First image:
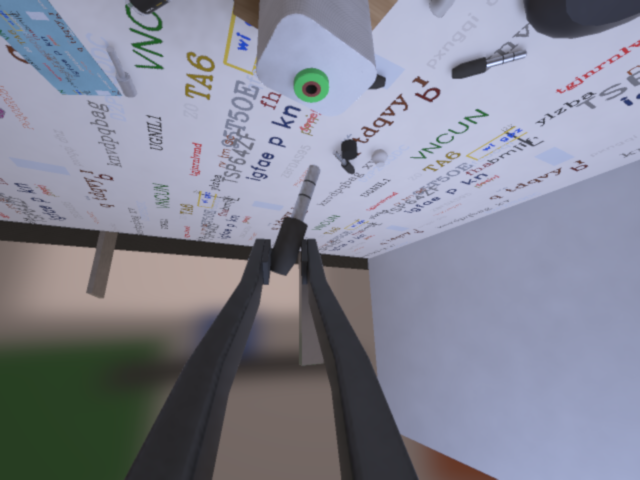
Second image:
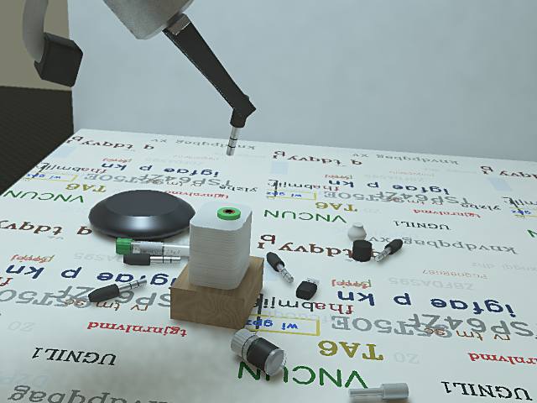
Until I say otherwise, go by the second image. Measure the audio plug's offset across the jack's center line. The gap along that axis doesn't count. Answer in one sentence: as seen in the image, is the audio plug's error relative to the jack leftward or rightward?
Its error is leftward.

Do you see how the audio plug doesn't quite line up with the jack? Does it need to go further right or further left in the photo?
It needs to go further right.

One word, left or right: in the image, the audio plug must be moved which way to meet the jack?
right

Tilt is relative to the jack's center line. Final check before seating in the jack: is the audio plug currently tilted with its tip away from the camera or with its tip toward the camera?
It is tilted with its tip 17° away from the camera.

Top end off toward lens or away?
toward

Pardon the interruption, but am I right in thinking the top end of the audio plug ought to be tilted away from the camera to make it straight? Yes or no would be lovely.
Yes

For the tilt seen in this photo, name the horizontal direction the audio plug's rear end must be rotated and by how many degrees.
Left, 10°

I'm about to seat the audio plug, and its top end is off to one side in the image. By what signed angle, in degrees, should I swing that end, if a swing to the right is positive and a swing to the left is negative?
-10°

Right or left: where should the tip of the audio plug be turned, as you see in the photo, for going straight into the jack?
right
